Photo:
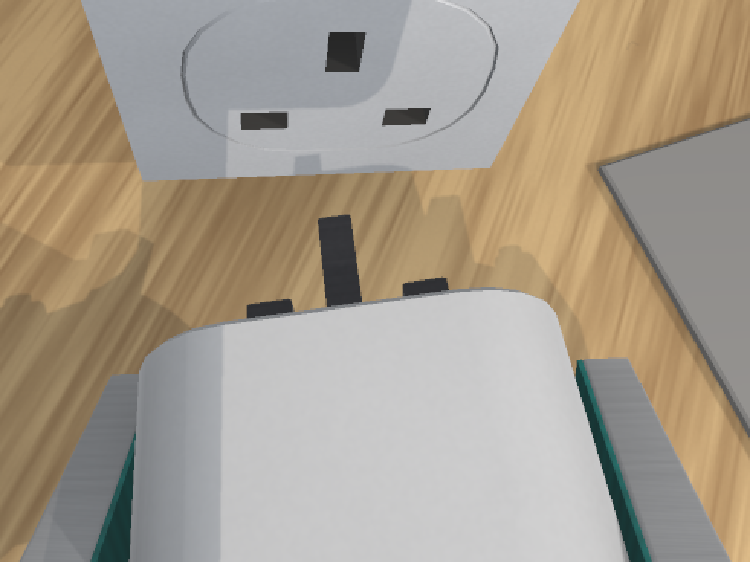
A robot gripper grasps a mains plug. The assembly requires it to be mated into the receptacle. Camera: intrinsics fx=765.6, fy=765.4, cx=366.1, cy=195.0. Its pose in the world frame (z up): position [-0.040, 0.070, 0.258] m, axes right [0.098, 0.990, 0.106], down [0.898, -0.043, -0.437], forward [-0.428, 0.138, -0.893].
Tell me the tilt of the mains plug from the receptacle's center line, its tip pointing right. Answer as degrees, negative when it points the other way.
-2
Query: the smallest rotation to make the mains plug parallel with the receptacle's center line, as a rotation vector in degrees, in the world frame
[0, 10, 0]
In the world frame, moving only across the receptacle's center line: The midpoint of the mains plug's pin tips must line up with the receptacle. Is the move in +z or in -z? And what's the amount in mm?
+z, 3.4 mm
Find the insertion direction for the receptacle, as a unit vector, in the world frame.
[-1.00, 0.00, 0.00]
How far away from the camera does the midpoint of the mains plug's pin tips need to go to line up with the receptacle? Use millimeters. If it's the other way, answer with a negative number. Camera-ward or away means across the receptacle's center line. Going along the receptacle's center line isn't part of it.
-3.1
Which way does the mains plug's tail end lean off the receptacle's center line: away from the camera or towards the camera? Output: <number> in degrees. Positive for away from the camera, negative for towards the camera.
-10
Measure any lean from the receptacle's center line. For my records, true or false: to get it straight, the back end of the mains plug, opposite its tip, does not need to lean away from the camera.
False
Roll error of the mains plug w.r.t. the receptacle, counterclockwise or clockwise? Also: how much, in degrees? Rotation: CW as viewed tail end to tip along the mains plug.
counterclockwise, 8°
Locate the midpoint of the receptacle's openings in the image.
(340, 84)
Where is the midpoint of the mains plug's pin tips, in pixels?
(341, 262)
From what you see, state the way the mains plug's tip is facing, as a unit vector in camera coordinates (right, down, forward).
[-0.12, -0.81, 0.58]
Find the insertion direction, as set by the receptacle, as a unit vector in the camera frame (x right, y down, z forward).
[-0.10, -0.90, 0.43]
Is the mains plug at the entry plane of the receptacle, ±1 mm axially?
no
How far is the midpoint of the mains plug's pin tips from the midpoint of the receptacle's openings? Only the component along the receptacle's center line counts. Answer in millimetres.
25.9 mm
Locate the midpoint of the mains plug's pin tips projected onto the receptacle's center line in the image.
(357, 251)
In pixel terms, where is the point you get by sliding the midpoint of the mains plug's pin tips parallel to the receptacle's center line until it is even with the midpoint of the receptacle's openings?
(326, 97)
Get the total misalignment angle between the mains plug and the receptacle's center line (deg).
10°
